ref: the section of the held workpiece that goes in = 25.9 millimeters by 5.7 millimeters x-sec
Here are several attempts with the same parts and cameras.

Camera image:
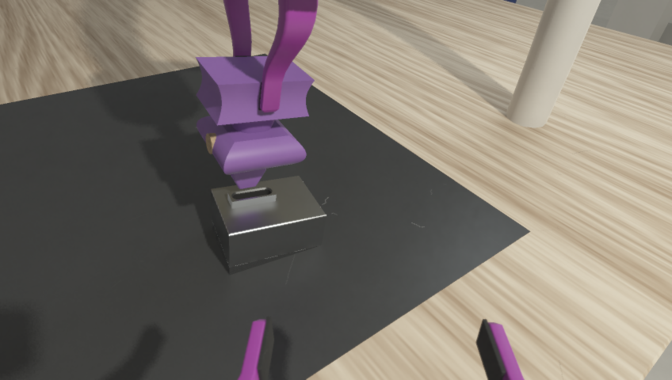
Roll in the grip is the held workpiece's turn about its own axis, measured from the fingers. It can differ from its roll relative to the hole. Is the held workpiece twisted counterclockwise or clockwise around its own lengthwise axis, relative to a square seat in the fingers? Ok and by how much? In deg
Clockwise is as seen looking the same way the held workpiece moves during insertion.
0 degrees

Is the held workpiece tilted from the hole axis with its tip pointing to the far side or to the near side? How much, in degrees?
1 degree to the far side

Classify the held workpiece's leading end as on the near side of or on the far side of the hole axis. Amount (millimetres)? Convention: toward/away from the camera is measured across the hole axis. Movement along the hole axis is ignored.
2.6 mm to the far side

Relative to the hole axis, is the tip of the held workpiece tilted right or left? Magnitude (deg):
2 degrees left

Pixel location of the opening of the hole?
(252, 193)

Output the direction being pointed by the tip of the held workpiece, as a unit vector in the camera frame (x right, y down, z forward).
[-0.18, 0.80, 0.58]

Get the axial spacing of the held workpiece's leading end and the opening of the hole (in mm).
4.0

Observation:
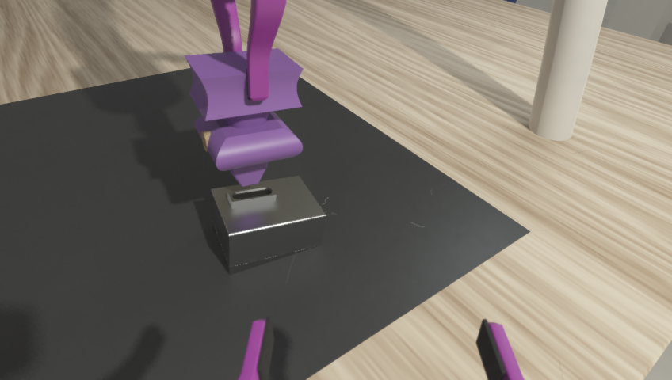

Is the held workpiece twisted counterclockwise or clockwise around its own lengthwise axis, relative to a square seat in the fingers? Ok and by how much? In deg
0 degrees

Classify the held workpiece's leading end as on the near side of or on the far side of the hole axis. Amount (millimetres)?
1.3 mm to the far side

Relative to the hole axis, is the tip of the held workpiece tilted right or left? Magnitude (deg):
4 degrees right

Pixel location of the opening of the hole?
(252, 193)

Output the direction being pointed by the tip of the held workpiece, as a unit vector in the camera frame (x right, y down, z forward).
[-0.08, 0.81, 0.58]

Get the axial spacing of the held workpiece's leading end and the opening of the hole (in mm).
7.3

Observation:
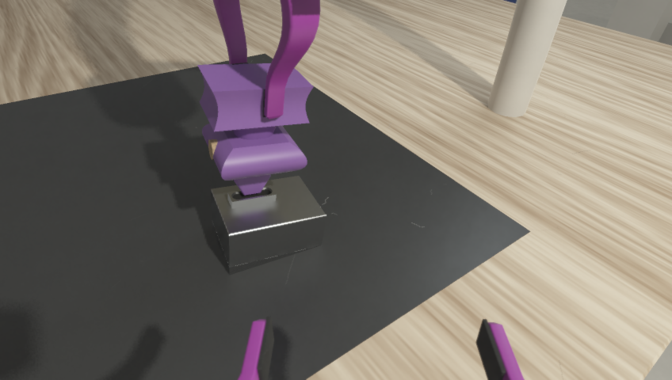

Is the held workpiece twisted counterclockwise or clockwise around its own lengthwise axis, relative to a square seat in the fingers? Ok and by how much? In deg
10 degrees clockwise

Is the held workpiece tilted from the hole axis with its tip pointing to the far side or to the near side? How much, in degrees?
0 degrees

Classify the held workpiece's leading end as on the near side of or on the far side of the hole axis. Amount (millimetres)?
0.5 mm to the far side

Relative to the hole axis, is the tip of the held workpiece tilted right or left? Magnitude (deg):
0 degrees

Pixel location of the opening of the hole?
(252, 193)

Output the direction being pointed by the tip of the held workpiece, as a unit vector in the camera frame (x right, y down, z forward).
[-0.14, 0.80, 0.58]

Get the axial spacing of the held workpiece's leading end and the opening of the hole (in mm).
0.2

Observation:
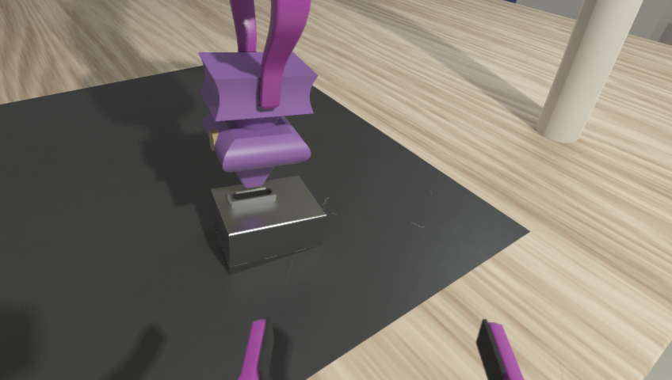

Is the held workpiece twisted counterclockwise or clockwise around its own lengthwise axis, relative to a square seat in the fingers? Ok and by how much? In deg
0 degrees

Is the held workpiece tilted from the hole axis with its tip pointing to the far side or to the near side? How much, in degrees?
1 degree to the far side

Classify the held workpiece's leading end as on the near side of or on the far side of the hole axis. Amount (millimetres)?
2.6 mm to the near side

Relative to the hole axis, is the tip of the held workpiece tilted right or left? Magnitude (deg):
0 degrees

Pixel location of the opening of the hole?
(252, 193)

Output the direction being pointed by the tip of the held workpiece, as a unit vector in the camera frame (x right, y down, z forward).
[-0.15, 0.80, 0.58]

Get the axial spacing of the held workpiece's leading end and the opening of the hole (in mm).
8.7

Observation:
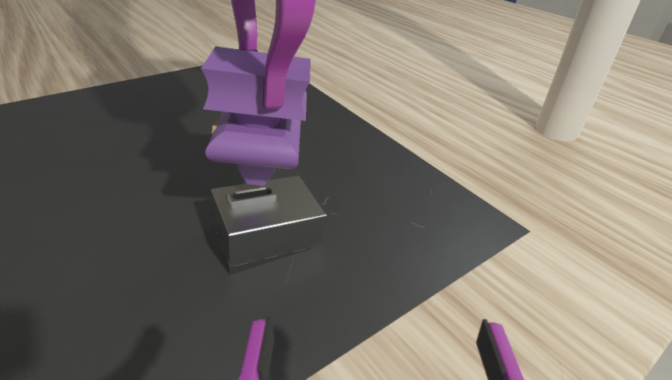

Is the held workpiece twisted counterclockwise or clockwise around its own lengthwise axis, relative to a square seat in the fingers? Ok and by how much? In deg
24 degrees clockwise

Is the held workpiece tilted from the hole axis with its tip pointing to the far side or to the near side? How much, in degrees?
0 degrees

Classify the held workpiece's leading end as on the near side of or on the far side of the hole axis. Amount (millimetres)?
0.6 mm to the far side

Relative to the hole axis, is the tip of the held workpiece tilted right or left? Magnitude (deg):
0 degrees

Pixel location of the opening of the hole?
(252, 193)

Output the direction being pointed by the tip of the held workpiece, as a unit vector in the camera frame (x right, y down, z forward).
[-0.15, 0.80, 0.58]

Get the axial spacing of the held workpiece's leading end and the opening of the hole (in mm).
7.9

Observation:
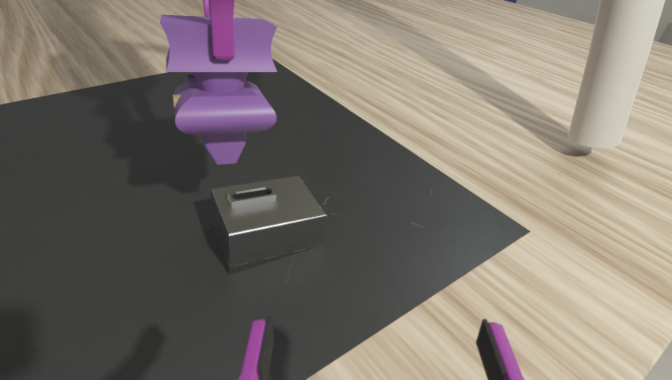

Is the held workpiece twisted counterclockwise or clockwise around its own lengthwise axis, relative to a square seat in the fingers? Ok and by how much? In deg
0 degrees

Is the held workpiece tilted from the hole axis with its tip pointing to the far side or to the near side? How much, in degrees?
8 degrees to the near side

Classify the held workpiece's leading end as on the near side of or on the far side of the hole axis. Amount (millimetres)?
4.8 mm to the near side

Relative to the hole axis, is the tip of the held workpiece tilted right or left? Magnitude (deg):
3 degrees right

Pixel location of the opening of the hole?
(252, 193)

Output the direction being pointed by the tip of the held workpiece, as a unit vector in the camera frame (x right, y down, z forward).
[-0.07, 0.88, 0.47]

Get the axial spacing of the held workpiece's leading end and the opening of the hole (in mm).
28.1

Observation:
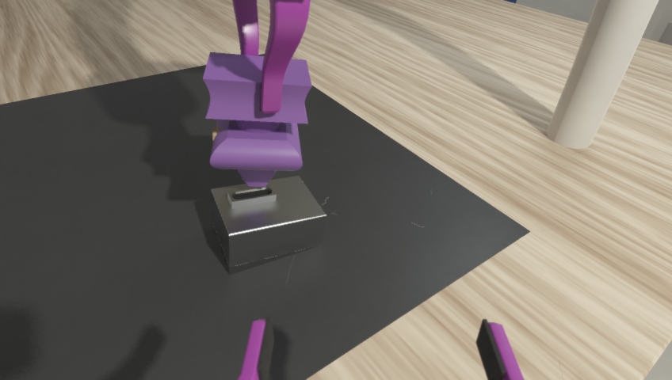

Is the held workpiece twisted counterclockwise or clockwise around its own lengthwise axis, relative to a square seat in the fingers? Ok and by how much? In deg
16 degrees clockwise

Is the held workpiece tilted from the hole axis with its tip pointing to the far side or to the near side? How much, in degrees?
2 degrees to the far side

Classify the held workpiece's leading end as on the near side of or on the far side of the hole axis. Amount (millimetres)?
2.2 mm to the far side

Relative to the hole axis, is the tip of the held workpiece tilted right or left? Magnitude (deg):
1 degree right

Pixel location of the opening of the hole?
(252, 193)

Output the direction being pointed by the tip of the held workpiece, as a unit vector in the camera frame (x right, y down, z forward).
[-0.14, 0.78, 0.61]

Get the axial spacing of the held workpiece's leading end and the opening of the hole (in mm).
5.3
